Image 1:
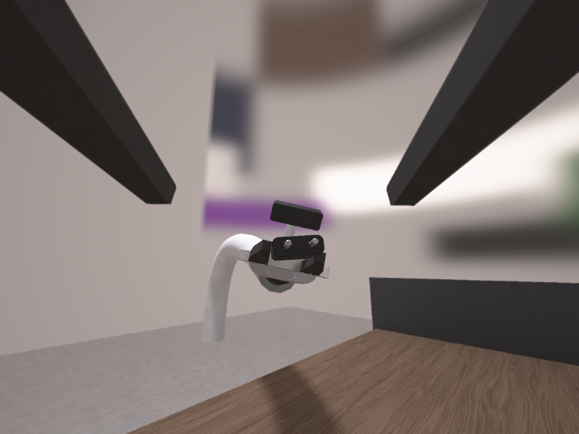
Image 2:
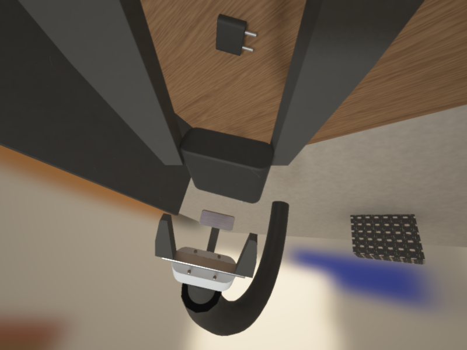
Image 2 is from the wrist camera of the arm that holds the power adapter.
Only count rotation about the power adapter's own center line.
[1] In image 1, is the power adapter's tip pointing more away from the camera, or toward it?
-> Toward
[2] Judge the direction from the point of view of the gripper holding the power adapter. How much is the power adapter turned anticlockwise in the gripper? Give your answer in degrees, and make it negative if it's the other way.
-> -16
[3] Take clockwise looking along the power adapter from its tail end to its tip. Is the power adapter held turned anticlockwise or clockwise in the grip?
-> Clockwise
